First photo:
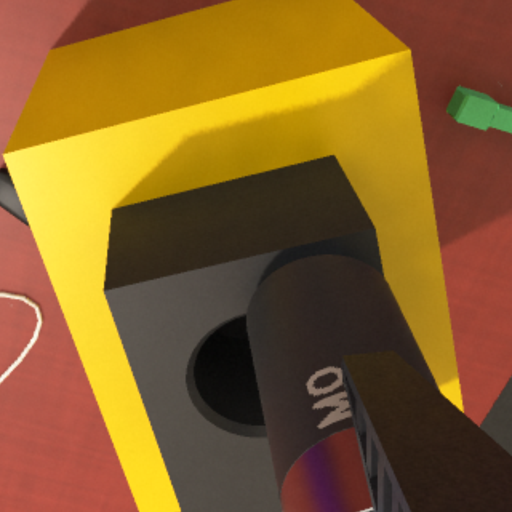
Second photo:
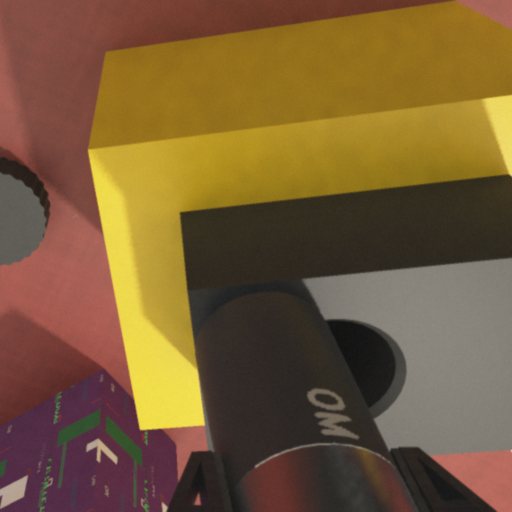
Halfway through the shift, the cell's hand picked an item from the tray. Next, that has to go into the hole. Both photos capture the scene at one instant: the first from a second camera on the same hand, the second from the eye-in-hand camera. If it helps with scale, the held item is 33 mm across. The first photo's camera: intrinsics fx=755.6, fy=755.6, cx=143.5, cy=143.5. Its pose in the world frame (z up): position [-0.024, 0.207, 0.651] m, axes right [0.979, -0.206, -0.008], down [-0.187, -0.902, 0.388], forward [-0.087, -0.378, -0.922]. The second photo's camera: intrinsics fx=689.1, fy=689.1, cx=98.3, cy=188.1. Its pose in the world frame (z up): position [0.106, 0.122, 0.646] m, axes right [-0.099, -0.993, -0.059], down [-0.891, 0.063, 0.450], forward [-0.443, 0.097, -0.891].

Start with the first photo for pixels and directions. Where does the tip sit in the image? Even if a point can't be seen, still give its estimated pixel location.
(319, 314)
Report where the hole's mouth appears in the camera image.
(265, 376)
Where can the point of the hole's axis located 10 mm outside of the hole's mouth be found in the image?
(271, 406)
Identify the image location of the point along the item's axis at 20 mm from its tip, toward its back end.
(341, 379)
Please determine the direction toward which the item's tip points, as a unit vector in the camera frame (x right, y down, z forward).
[-0.01, -0.45, 0.90]
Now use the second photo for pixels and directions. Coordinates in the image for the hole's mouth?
(329, 378)
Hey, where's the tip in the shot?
(261, 346)
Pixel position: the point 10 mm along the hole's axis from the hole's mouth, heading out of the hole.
(339, 406)
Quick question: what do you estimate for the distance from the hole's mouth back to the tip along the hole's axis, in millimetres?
4 mm
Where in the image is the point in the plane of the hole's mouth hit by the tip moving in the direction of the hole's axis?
(259, 336)
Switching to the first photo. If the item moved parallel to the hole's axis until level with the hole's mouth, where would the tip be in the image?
(316, 305)
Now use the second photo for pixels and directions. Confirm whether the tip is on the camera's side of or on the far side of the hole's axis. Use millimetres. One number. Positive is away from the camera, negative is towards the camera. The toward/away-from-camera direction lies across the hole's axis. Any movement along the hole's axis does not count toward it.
-18
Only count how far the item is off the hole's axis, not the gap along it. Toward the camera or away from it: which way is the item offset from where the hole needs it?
Toward
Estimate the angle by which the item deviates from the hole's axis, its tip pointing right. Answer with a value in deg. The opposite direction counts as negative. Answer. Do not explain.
-4
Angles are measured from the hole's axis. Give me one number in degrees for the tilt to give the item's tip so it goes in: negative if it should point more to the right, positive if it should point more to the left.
-4°
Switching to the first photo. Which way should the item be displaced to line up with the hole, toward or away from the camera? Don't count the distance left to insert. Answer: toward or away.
away
